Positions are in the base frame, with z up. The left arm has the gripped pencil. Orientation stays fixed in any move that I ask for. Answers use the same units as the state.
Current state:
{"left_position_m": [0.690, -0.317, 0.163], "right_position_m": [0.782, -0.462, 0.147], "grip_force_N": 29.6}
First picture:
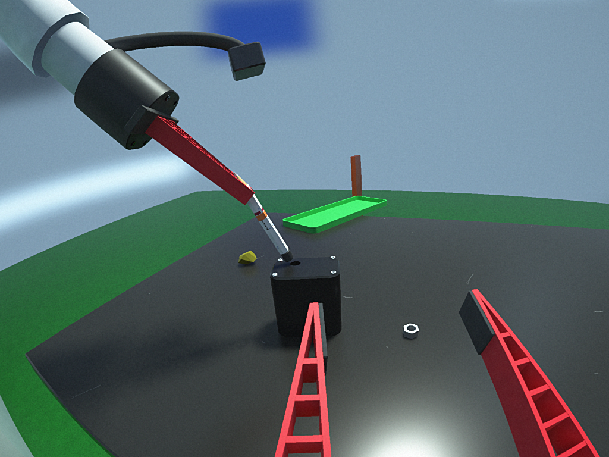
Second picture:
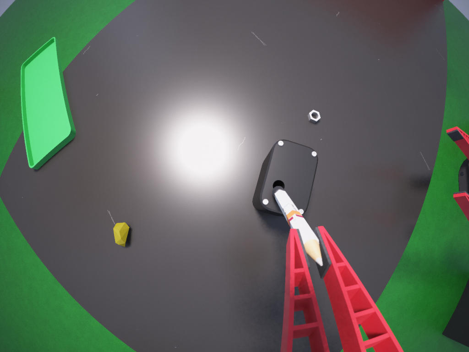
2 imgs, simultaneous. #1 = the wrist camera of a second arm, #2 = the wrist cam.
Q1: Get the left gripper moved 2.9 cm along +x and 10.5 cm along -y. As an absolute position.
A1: [0.719, -0.422, 0.163]
